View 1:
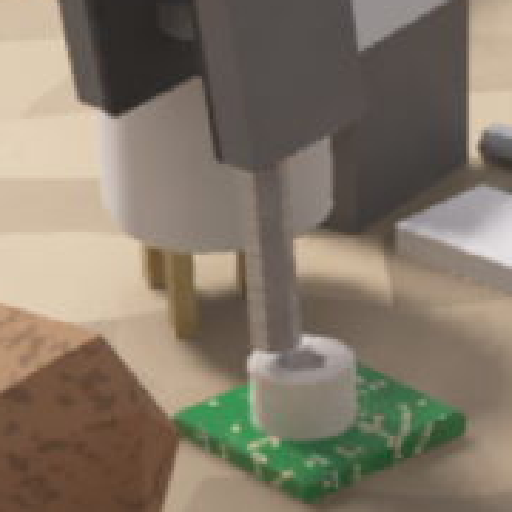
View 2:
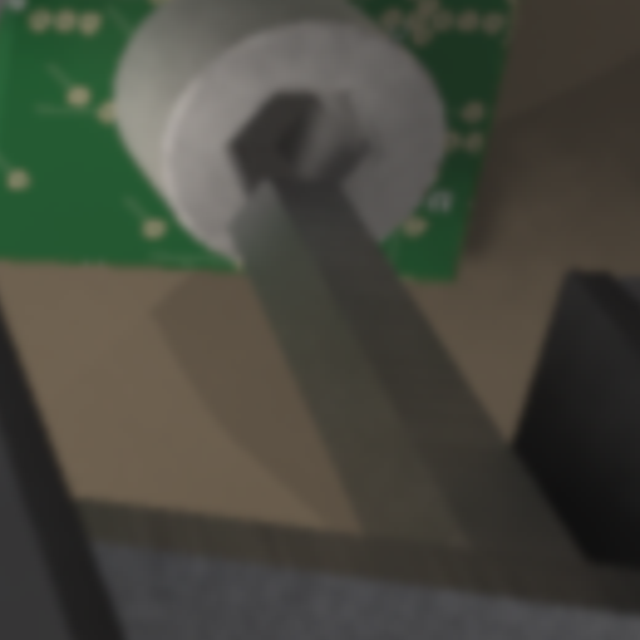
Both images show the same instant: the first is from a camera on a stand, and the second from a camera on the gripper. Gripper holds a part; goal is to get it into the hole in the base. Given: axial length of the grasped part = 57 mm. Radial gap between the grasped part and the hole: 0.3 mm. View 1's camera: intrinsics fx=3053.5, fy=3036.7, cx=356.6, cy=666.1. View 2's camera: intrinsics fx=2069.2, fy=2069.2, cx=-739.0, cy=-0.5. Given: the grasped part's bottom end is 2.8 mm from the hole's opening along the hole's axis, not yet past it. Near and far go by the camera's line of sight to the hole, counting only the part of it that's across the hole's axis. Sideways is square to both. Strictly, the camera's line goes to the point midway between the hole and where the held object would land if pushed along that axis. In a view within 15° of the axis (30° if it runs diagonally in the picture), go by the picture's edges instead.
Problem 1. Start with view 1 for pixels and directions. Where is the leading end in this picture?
(277, 348)
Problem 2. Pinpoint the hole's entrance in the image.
(301, 357)
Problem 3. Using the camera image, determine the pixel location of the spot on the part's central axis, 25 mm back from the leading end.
(264, 196)
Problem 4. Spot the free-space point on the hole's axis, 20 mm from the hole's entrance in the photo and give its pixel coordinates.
(297, 245)
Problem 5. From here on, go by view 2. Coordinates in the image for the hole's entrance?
(304, 150)
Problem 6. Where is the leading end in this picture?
(294, 230)
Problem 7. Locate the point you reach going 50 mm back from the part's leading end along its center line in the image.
(507, 621)
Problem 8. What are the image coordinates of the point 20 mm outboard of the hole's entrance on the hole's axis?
(442, 298)
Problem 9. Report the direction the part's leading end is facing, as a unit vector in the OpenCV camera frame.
[0.29, -0.22, 0.93]
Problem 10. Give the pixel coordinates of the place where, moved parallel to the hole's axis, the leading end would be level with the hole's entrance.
(277, 211)
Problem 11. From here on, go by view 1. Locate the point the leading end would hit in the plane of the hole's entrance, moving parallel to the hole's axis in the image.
(278, 364)
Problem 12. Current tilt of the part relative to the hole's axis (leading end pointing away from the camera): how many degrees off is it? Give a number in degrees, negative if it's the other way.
-13
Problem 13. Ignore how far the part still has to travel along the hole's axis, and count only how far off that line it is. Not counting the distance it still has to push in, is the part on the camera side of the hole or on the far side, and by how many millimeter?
On the camera side, 2.0 mm.
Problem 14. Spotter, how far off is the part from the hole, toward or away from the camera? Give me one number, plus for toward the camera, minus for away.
+2.0 mm
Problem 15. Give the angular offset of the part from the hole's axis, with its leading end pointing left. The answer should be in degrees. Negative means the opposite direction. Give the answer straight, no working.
-2
